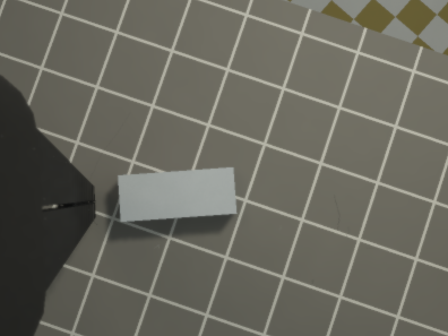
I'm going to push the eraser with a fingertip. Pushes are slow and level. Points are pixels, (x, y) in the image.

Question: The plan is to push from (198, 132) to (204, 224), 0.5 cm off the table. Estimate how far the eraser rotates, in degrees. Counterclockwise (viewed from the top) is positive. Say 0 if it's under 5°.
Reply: -55
